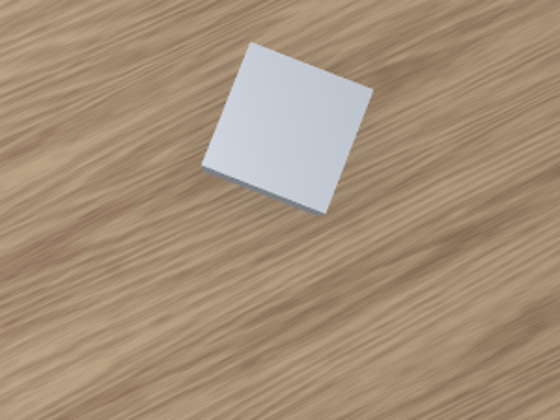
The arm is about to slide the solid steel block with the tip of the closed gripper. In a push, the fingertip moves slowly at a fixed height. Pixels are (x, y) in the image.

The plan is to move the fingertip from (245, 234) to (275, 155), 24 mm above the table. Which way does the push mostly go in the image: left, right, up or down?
up

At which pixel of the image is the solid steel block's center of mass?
(285, 131)

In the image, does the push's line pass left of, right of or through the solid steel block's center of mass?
Through it

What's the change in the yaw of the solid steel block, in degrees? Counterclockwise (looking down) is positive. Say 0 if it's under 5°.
0
